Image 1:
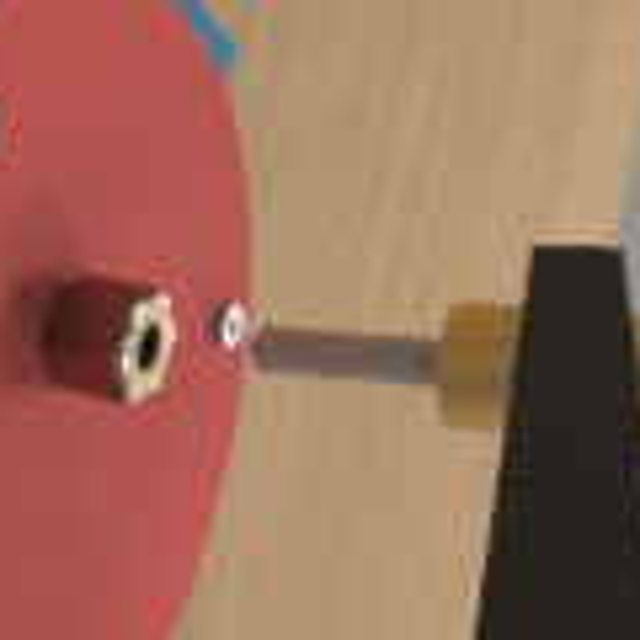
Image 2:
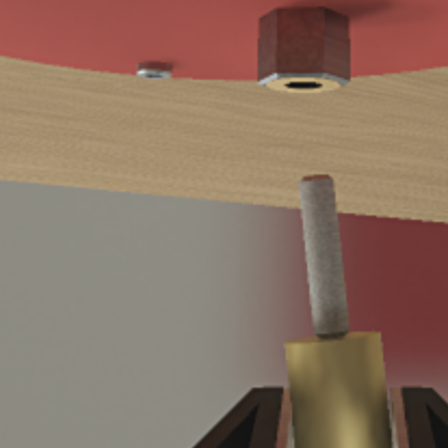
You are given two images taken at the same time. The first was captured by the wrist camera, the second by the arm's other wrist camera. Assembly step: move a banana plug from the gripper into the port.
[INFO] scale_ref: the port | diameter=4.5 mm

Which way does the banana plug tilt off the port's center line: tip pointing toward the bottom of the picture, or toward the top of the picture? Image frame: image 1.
Down

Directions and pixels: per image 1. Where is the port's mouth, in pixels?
x=148, y=347

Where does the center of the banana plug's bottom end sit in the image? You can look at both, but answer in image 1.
x=258, y=348

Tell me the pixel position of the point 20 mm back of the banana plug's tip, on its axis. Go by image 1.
x=480, y=366

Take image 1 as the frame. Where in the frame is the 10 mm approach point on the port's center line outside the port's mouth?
x=250, y=370

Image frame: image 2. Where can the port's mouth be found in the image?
x=303, y=85

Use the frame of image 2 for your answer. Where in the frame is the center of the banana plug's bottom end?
x=315, y=175

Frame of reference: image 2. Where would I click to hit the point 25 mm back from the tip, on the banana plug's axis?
x=339, y=402

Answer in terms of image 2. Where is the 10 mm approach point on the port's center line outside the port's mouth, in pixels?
x=302, y=171

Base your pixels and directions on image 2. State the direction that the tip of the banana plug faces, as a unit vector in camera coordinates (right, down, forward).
[-0.11, -0.97, 0.21]

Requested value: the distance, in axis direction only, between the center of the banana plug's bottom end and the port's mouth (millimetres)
10 mm

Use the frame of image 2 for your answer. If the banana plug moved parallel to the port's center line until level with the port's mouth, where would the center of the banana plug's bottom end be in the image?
x=316, y=87

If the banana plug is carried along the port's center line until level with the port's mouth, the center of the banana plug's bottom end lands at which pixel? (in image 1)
x=153, y=325
